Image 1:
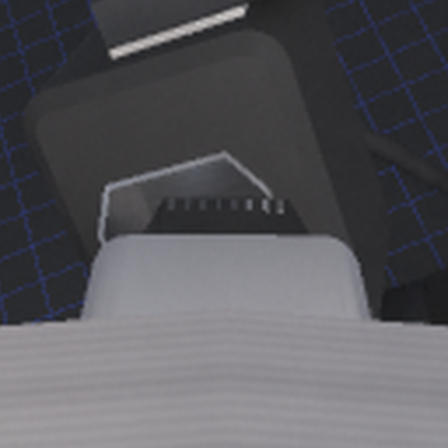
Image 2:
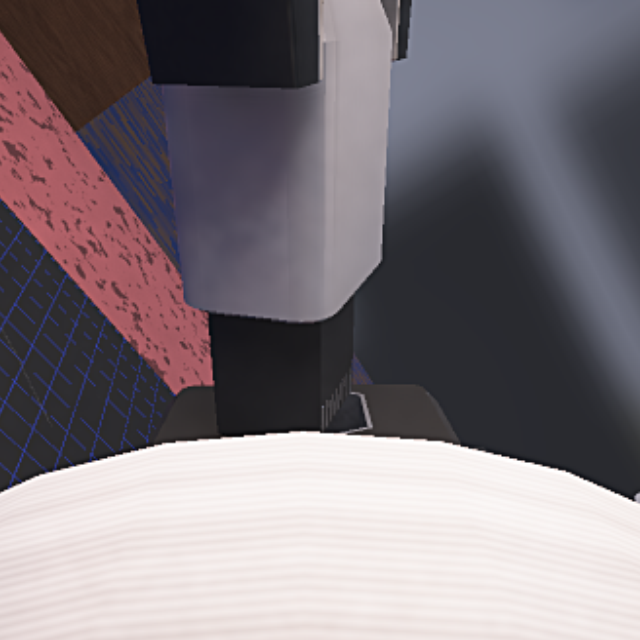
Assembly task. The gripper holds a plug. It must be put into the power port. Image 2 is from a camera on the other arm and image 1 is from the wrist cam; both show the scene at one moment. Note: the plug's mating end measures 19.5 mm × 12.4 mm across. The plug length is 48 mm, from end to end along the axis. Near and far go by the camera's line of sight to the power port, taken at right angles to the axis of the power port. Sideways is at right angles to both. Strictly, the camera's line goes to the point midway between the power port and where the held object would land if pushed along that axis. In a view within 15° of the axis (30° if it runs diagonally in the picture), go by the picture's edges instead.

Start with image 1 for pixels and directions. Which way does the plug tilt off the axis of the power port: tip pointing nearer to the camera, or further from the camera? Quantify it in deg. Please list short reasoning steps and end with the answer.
Tip at (226, 250)
10 mm back along its center line: (226, 287)
If it were straight, that would be at (210, 291)
The difference has a component of 9.3 px nearer to the camera
At about 8.38 px/mm, that's 9.3 / 8.38 = 1.1 mm
Its rear end leans asin(1.1 / 10) = 6° that way, so its tip points further from the camera
So: 6° further
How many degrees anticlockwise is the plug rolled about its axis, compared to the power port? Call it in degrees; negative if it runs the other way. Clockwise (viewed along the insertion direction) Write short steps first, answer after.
Across its tip, its midline runs from (138, 250) to (313, 250)
Matched to the power port, that would run from (144, 277) to (309, 223)
So it's rolled about 20° clockwise
So: -20
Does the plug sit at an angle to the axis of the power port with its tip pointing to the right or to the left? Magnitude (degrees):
8° left
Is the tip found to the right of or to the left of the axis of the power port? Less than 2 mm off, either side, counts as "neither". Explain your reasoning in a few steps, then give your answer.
Tip at (226, 250), power port at (186, 224)
Gap along the axis ≈ 1.7 mm
Pushed straight in, it lands at (228, 243)
Its miss has a component of 46.2 px to the right
Scale that way ≈ 8.95 px/mm
Offset = 46.2 / 8.95 = 5.2 mm
So: Right
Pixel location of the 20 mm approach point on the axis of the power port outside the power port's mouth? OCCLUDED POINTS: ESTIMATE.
(148, 307)
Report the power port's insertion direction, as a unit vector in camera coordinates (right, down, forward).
[0.13, -0.52, 0.84]
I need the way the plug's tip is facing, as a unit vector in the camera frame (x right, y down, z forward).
[-0.04, -0.48, 0.88]
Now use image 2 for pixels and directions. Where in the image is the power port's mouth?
(317, 410)
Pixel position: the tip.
(292, 407)
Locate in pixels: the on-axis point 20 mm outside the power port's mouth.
(318, 260)
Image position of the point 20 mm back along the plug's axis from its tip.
(289, 255)
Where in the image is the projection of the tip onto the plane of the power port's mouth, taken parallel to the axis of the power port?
(292, 419)
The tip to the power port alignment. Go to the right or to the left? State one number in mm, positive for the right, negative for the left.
3.5
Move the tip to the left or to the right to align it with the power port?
Right
